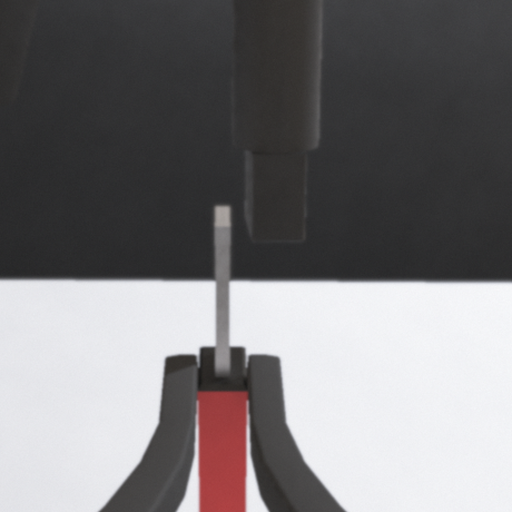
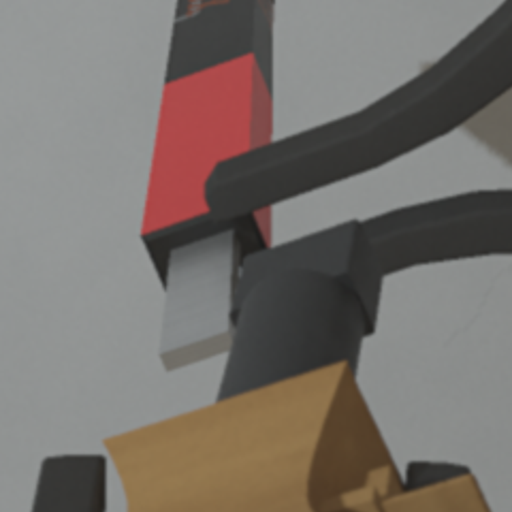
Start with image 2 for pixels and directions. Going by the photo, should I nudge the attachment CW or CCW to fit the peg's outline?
Nudge it 3° CW.
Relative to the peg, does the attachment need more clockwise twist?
Yes.
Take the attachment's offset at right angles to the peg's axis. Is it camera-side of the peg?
Yes.
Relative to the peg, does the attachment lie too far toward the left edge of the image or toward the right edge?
It lies too far toward the right edge.
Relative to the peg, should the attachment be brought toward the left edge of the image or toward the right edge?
It should be brought toward the left edge.
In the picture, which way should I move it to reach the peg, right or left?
left
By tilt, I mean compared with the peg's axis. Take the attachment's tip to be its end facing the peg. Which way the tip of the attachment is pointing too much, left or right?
It points too much to the right.
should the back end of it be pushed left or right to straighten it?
right
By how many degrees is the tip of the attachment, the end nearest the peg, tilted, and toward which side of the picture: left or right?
7° to the right
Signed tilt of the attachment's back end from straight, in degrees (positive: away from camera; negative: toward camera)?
+3°
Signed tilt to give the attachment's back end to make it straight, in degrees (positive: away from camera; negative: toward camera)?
-3°
